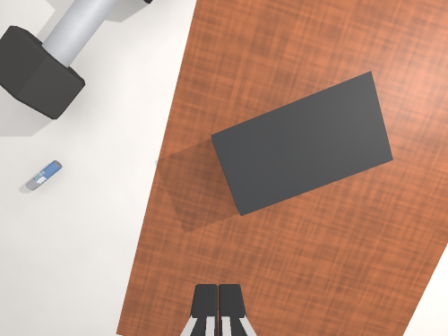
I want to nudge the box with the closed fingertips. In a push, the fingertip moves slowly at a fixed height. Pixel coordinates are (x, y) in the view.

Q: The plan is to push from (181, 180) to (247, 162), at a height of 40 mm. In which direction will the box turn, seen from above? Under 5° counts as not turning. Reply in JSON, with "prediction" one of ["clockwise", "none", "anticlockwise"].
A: {"prediction": "none"}
